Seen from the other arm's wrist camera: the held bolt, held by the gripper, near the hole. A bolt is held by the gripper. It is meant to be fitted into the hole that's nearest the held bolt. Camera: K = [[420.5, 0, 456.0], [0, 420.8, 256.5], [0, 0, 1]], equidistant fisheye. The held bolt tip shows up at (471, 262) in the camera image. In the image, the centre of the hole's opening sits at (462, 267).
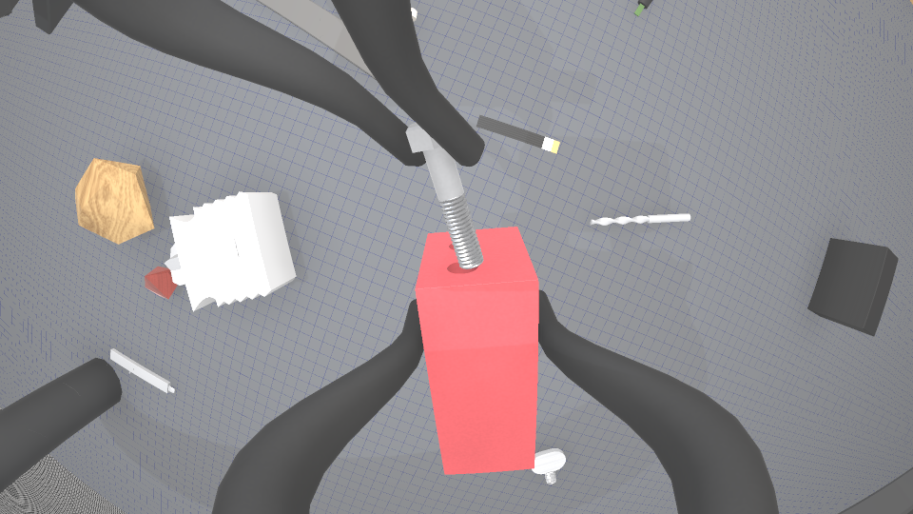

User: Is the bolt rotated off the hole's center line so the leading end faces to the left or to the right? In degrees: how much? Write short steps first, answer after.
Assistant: Leading end at (471, 262)
20 mm back along its center line: (447, 182)
If it were straight, that would be at (464, 177)
The difference has a component of 18.0 px to the left
At about 4.66 px/mm, that's 18.0 / 4.66 = 3.9 mm
Its tail end leans asin(3.9 / 20) = 11° that way, so its leading end points to the right
Final answer: right, 11°
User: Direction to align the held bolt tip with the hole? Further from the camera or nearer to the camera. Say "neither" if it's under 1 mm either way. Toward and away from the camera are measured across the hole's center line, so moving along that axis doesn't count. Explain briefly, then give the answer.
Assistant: Leading end at (471, 262), hole at (462, 267)
Gap along the axis ≈ 0.7 mm
Pushed straight in, it lands at (472, 265)
Its miss has a component of 0.8 px further from the camera
Scale that way ≈ 1.71 px/mm
Offset = 0.8 / 1.71 = 0.5 mm
Final answer: neither
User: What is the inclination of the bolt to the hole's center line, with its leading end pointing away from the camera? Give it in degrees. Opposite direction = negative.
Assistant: 4
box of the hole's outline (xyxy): [447, 261, 478, 273]
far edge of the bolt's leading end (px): (471, 257)
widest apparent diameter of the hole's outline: 31 px
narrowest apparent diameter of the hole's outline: 12 px
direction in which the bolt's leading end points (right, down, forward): [0.28, 0.86, 0.43]
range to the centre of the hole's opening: 9.7 cm
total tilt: 12°
